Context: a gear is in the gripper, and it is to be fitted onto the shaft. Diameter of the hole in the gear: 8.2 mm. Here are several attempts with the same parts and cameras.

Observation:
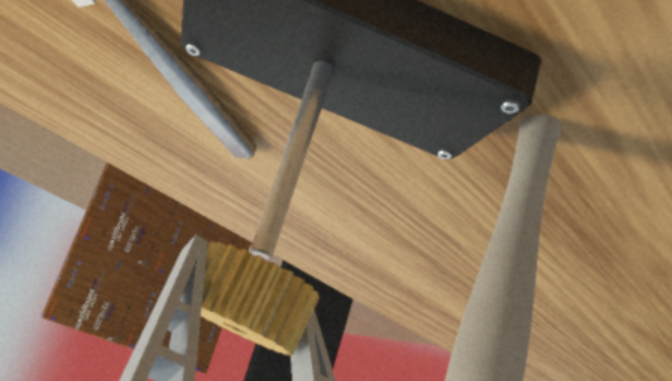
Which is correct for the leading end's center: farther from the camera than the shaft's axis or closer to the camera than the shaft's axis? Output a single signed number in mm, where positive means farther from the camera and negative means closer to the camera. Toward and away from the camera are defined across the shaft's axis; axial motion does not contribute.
-4.0
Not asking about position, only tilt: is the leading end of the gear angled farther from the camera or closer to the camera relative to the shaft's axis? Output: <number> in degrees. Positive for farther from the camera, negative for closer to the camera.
-2
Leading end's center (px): (261,272)

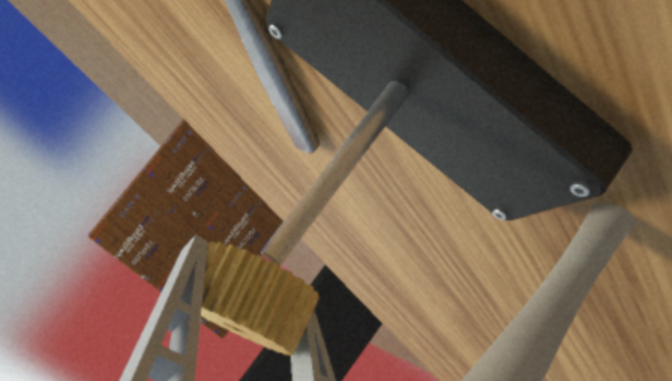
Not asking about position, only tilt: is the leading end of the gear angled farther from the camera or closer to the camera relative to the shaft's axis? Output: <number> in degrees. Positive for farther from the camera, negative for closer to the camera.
3
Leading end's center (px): (261,272)

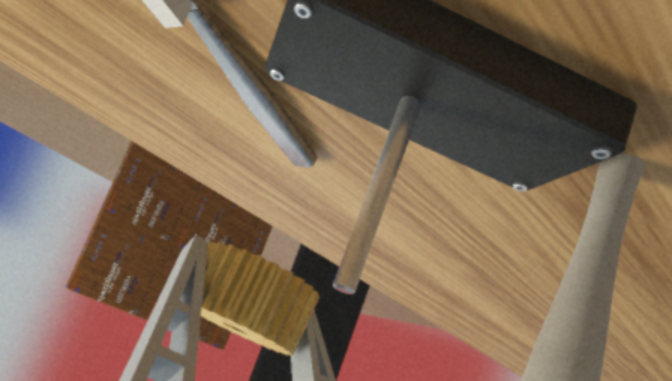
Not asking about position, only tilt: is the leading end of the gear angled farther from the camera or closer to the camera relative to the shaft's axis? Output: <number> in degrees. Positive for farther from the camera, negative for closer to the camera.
2
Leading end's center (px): (261,272)

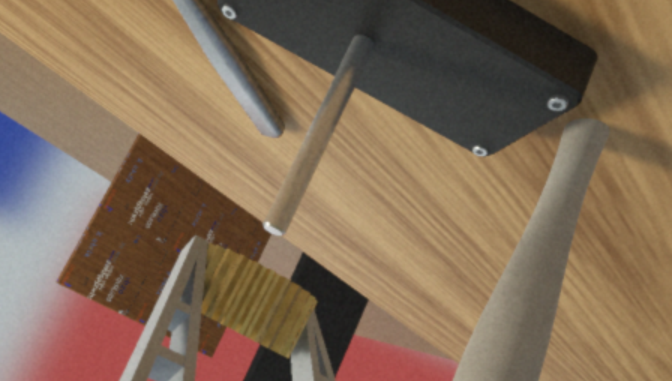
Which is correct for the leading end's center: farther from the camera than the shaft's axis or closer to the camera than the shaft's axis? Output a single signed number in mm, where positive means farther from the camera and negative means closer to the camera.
3.5
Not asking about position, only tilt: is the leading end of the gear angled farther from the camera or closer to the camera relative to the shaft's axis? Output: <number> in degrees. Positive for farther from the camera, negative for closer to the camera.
-5
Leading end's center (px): (261,273)

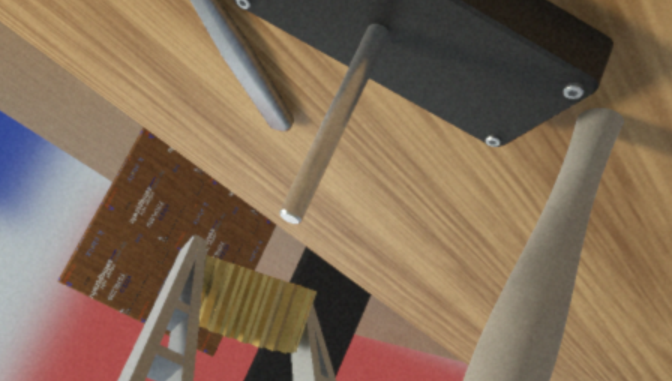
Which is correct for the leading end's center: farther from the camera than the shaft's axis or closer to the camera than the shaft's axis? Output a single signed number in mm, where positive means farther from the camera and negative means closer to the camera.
3.5
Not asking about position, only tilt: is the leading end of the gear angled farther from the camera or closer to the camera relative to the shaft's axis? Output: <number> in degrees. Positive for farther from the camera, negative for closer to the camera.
-12
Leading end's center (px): (256,271)

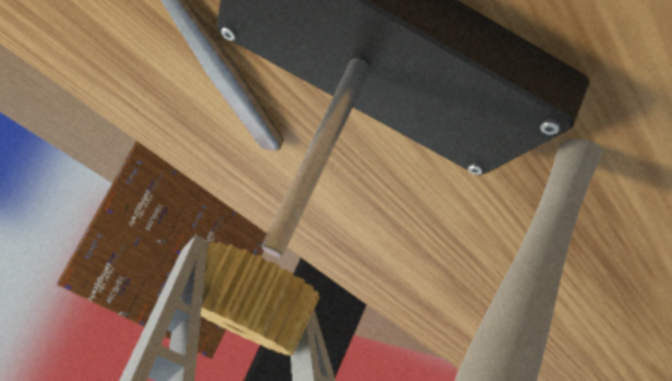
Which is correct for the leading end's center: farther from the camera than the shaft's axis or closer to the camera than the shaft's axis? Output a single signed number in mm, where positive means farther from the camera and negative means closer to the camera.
0.0
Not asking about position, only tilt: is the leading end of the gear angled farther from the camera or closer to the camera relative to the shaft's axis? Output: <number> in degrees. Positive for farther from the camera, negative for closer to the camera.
0
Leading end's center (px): (261,272)

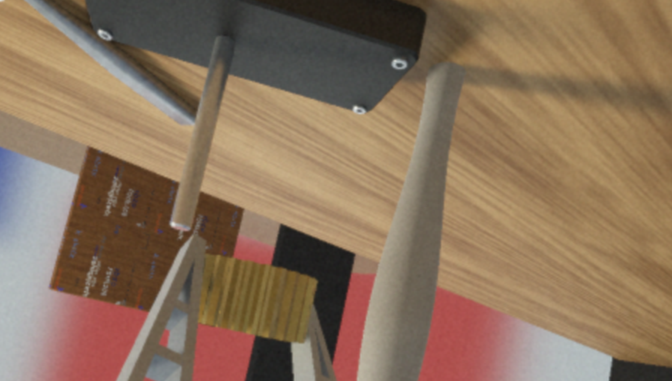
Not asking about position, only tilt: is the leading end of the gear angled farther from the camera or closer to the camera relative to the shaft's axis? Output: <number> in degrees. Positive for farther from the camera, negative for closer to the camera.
-2
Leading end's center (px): (255,268)

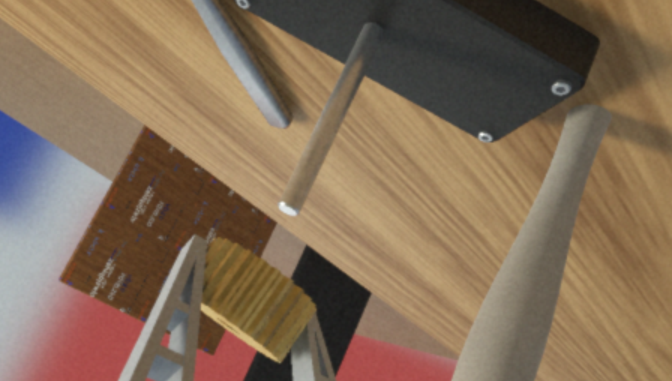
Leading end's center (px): (264,275)
